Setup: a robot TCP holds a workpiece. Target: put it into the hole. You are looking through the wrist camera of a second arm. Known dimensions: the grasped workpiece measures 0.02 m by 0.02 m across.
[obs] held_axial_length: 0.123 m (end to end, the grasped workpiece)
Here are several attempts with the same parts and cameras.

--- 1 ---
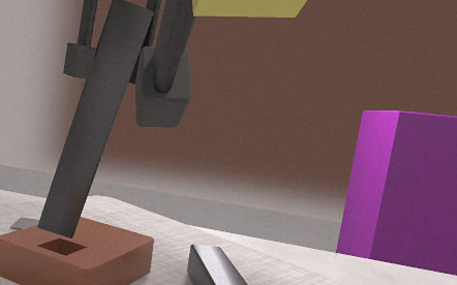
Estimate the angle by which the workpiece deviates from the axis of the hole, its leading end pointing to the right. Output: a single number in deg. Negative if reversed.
-12.4

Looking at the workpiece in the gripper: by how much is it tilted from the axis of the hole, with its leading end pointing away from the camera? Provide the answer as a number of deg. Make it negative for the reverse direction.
+10.0

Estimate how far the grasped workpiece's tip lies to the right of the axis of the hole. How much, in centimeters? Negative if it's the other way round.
-0.4

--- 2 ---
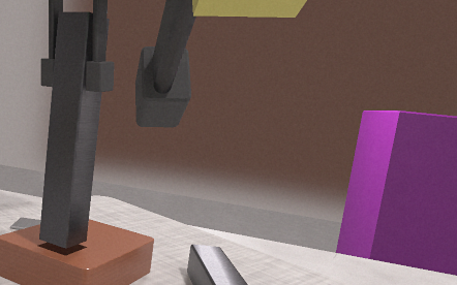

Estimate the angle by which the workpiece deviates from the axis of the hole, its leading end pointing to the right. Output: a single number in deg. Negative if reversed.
0.0

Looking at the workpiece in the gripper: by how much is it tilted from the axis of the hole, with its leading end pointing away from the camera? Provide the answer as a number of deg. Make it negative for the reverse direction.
0.0

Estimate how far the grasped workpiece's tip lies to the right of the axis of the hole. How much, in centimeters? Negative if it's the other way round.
0.0

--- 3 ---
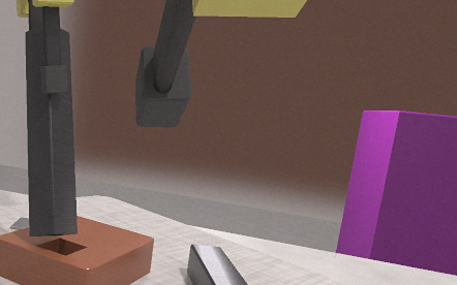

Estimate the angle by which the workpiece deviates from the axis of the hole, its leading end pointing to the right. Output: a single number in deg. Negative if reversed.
+7.2

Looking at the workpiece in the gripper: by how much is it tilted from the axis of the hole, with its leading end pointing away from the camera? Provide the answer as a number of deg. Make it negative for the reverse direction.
-20.2

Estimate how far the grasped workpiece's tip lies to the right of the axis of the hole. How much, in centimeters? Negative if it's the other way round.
-0.6

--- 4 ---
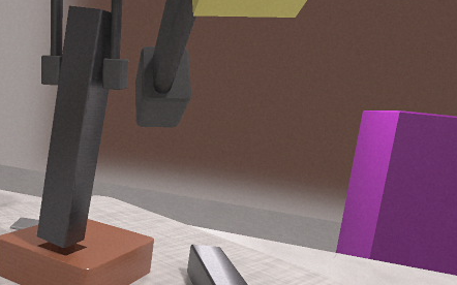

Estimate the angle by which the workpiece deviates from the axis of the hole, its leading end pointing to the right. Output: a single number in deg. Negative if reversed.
-3.1

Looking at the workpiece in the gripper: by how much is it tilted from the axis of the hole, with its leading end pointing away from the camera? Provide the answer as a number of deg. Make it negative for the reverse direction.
+4.0

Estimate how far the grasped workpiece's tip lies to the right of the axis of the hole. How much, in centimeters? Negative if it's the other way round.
-0.1

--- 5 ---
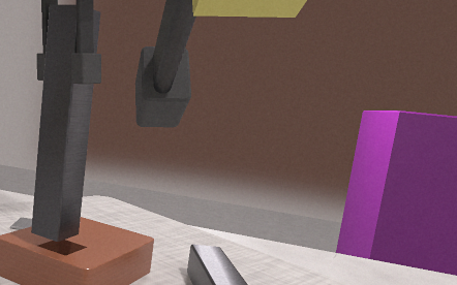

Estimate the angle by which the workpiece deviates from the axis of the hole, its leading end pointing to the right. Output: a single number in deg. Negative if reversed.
+0.1

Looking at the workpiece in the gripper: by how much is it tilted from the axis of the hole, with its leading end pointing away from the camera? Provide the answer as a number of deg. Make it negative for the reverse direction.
+1.1

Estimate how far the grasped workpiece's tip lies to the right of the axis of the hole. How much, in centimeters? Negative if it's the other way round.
-0.5

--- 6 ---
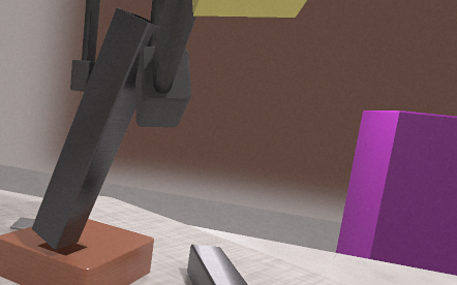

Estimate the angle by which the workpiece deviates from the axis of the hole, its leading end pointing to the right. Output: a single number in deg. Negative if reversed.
-14.7

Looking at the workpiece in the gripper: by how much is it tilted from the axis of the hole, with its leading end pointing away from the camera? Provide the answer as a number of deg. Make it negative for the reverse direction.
+14.1

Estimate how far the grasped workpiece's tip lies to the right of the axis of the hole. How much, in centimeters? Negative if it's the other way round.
-0.5

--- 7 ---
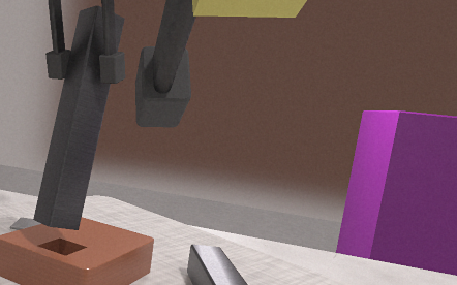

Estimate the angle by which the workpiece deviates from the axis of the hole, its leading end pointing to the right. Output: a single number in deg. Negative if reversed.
-7.1

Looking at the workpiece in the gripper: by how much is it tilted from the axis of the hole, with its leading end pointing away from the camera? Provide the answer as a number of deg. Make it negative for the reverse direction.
-9.7

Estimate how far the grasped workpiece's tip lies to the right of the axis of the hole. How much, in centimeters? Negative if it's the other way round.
-0.5

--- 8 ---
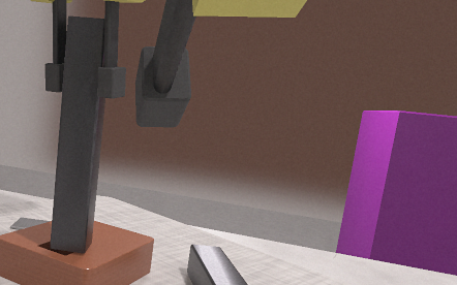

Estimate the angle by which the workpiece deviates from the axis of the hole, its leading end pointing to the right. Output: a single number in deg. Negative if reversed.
+0.6

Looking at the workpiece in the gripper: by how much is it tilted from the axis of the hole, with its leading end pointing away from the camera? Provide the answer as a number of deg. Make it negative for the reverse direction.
+0.8

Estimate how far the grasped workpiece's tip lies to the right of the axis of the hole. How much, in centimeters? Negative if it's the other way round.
+0.5
